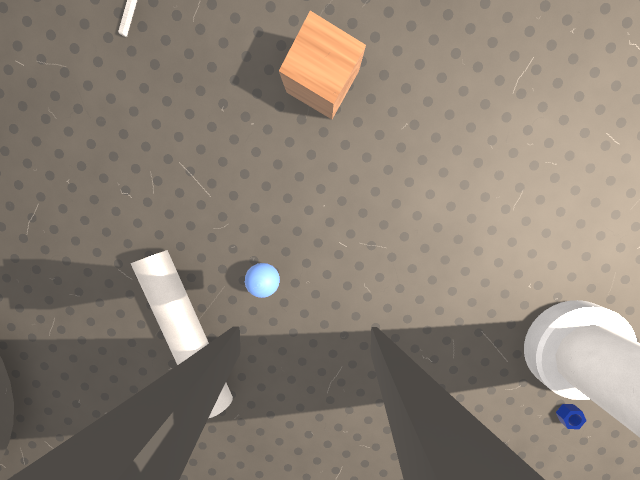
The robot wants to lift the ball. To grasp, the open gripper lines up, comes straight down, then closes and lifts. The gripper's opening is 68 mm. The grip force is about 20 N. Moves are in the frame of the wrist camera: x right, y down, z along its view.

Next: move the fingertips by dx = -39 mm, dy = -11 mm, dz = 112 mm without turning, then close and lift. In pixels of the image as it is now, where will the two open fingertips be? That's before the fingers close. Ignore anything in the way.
[229, 285] and [306, 285]

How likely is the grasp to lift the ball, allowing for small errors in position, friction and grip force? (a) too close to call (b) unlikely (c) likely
c
